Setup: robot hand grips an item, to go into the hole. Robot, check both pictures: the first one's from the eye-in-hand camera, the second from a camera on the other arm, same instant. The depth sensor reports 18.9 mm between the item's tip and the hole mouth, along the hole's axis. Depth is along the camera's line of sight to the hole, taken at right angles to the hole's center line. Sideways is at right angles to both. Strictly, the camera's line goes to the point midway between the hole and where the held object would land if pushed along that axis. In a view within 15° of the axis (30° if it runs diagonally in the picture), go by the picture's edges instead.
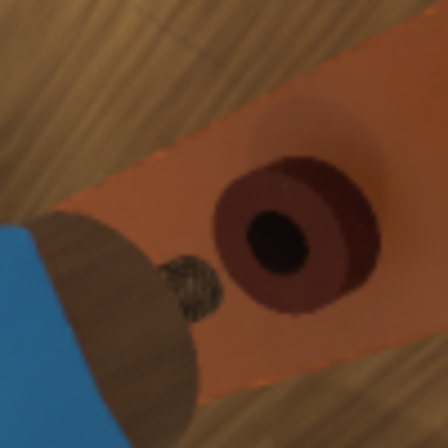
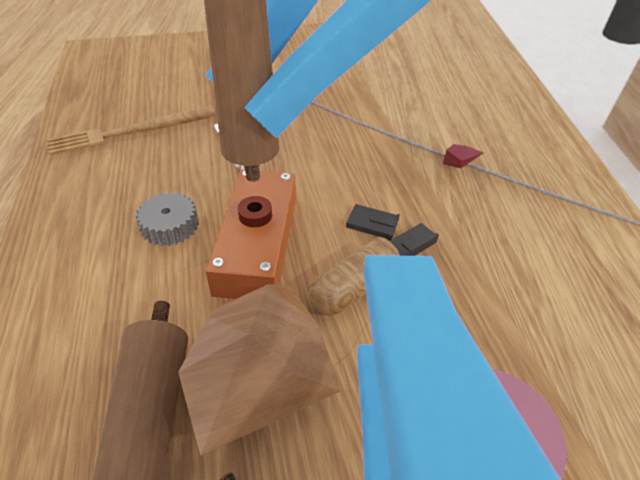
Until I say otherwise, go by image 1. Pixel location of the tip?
[196, 284]
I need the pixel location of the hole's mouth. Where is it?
[277, 243]
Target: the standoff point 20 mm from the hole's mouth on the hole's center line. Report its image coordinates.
[174, 292]
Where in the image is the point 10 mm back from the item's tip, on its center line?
[140, 311]
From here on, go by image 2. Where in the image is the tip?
[253, 177]
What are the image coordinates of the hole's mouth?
[254, 206]
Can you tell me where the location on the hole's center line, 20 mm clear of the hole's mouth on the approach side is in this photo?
[251, 179]
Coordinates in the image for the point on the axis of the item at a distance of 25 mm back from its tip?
[249, 138]
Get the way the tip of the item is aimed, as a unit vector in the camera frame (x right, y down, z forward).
[-0.03, 0.69, 0.72]
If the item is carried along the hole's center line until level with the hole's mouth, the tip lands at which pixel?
[255, 203]
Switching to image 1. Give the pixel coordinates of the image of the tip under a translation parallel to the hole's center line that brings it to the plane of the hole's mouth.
[293, 237]
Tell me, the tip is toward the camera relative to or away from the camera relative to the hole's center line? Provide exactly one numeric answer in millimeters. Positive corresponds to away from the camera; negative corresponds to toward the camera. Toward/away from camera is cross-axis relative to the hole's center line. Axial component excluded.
-3
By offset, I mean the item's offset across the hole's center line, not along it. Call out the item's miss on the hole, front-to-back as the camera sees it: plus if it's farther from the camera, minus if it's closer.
-3 mm
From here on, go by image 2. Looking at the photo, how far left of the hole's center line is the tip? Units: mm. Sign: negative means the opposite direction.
-1
